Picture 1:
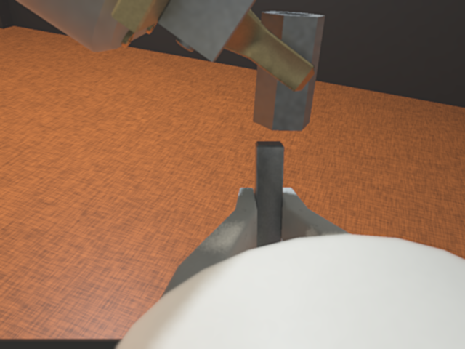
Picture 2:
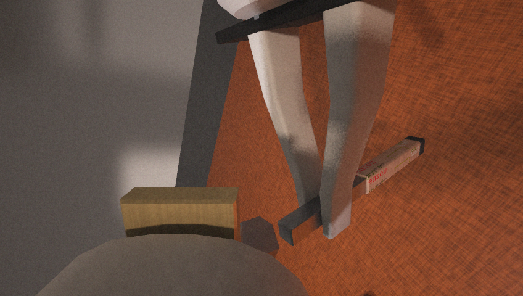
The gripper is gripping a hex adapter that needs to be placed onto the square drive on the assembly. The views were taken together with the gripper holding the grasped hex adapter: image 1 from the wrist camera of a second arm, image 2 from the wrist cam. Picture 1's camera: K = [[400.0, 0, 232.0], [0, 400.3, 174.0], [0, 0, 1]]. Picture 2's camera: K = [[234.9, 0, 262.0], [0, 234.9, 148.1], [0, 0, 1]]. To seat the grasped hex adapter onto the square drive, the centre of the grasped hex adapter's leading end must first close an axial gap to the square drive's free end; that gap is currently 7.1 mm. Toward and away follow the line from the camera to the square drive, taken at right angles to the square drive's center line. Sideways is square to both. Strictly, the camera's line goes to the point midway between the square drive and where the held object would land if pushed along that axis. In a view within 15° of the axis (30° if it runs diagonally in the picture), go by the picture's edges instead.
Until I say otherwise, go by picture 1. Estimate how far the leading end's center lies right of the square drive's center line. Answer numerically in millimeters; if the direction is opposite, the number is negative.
4

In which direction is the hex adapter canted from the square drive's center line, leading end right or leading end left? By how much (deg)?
4 degrees left

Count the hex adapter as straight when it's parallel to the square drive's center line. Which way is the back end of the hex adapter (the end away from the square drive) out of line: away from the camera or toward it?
Toward it

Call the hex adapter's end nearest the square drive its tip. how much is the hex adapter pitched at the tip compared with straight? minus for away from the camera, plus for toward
-10°

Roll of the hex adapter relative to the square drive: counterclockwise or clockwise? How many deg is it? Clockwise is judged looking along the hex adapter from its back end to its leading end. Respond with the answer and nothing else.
24 degrees clockwise
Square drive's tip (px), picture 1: (269, 143)
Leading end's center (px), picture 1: (281, 122)
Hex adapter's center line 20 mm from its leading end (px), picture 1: (288, 63)
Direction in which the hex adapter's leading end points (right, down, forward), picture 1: [-0.06, 0.90, 0.43]
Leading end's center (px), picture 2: (267, 237)
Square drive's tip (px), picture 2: (284, 233)
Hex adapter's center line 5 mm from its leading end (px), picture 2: (257, 241)
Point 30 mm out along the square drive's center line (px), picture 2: (227, 273)
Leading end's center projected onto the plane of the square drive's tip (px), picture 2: (279, 229)
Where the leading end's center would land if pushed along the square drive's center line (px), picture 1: (280, 143)
